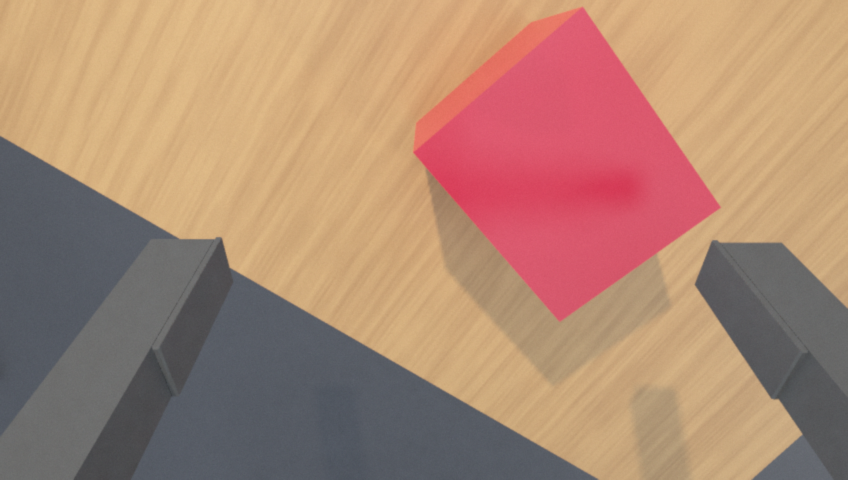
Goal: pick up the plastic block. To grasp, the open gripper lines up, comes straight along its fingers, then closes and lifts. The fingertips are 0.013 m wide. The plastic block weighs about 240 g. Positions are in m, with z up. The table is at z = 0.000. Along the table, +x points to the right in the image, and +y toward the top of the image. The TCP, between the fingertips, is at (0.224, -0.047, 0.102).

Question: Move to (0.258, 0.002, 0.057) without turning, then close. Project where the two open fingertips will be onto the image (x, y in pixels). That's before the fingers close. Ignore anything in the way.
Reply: (386, 31) and (774, 34)

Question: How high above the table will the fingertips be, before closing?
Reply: 0.057 m

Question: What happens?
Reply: It slips out as the fingers close.
